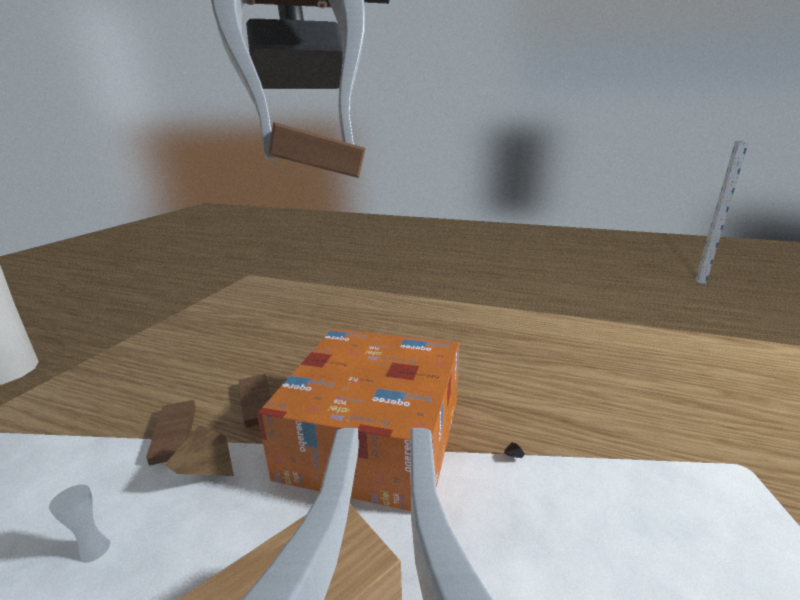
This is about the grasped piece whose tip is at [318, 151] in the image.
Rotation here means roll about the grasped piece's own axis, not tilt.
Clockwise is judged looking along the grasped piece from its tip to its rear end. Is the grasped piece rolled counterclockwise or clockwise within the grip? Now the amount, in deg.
Clockwise, 17°
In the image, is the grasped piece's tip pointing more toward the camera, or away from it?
Toward
